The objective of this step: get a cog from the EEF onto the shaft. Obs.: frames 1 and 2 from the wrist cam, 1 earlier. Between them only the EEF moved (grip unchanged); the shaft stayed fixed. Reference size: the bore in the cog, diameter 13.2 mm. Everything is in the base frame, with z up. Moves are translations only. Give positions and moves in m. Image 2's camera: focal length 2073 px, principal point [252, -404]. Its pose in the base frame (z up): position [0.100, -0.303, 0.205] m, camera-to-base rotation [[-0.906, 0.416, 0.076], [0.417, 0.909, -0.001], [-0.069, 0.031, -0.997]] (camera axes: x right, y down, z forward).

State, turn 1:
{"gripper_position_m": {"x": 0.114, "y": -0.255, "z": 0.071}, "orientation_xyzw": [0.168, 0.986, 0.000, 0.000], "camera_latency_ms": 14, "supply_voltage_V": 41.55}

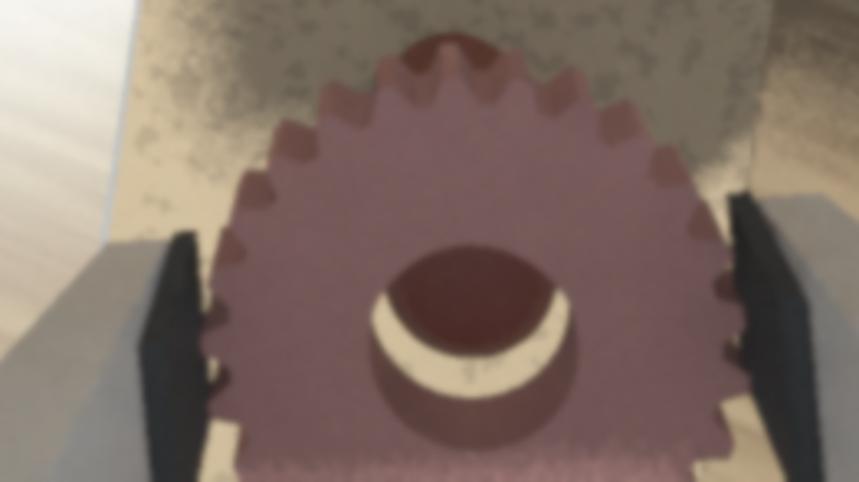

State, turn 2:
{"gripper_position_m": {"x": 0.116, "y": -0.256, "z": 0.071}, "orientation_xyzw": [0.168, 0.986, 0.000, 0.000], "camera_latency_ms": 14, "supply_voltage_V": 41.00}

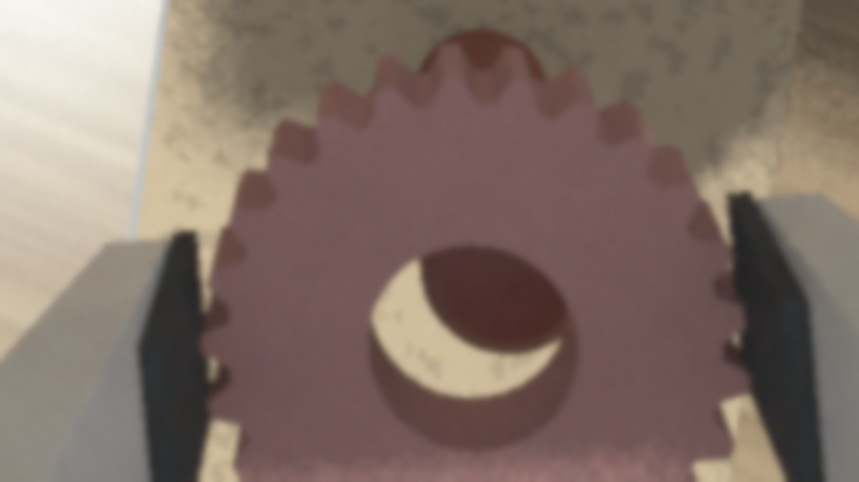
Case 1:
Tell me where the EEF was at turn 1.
{"x": 0.114, "y": -0.255, "z": 0.071}
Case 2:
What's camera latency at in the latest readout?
14 ms
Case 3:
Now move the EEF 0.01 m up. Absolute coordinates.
{"x": 0.116, "y": -0.256, "z": 0.081}
